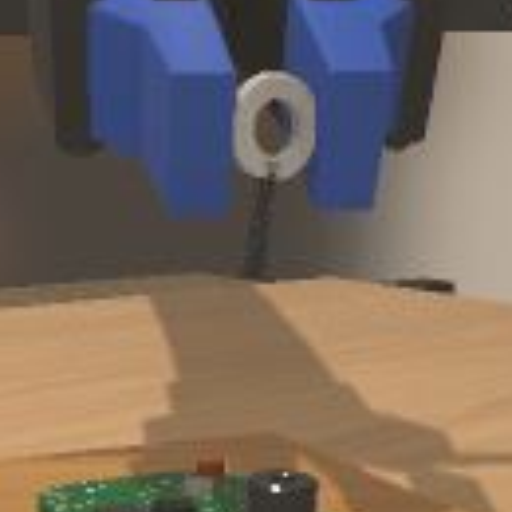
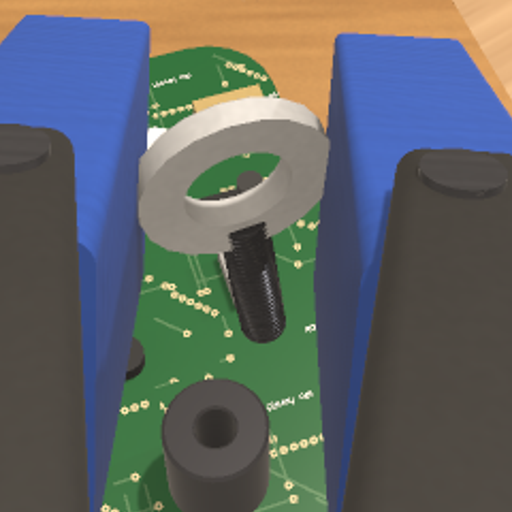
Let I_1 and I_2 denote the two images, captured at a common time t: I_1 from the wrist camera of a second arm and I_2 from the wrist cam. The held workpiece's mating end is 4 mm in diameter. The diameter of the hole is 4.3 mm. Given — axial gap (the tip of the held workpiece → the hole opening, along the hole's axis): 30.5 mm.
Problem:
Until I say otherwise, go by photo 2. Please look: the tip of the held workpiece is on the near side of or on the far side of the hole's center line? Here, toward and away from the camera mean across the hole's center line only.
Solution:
Near side
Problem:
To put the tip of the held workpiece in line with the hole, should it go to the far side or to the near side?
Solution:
Far side
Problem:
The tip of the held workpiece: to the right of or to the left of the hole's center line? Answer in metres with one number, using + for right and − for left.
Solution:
0.0049
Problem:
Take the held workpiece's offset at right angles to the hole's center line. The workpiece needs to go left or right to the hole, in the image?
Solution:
Left
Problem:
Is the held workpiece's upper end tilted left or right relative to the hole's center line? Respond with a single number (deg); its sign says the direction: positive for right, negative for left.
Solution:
-6
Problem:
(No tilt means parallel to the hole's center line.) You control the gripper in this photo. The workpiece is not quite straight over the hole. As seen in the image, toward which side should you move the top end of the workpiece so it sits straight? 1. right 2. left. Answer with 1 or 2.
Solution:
1
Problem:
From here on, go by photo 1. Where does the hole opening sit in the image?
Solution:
[282, 478]
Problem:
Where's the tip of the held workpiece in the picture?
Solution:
[253, 277]
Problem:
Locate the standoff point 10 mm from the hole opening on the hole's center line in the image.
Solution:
[285, 416]
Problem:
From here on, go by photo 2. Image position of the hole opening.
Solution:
[215, 427]
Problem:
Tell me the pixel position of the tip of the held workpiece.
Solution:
[263, 323]
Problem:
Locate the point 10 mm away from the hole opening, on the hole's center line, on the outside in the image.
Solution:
[212, 384]
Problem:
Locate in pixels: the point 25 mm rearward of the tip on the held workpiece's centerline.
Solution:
[227, 148]
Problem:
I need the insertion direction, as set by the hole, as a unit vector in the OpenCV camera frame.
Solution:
[-0.01, 0.66, 0.75]
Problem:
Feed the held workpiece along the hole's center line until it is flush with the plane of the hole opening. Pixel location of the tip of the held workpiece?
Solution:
[263, 467]
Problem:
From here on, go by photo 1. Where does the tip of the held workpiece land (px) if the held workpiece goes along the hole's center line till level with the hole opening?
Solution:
[245, 471]
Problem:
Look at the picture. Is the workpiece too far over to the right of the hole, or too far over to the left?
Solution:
left
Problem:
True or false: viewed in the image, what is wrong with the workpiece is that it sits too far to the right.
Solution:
False
